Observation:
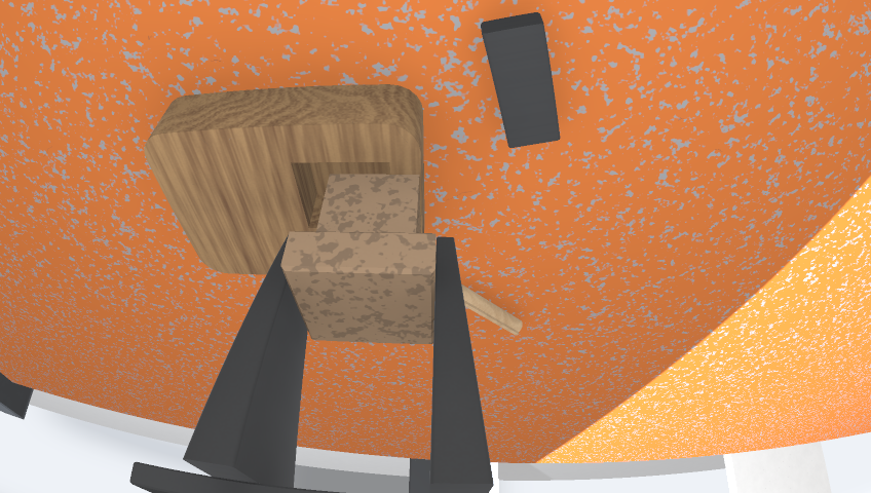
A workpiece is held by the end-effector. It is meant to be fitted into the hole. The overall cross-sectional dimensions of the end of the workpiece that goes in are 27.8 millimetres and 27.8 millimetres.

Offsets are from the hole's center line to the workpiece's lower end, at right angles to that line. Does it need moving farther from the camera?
Yes.
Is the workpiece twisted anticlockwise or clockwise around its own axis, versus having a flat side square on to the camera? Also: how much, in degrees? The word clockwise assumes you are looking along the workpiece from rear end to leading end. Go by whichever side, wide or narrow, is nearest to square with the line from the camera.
10° anticlockwise
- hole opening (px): (345, 197)
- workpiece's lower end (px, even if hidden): (377, 202)
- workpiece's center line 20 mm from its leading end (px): (371, 250)
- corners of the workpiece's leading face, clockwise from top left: (334, 174), (415, 174), (417, 228), (345, 227)
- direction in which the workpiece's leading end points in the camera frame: [0.02, -0.79, 0.61]
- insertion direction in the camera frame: [0.02, -0.80, 0.60]
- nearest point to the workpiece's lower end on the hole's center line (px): (344, 203)
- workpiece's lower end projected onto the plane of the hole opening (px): (378, 196)
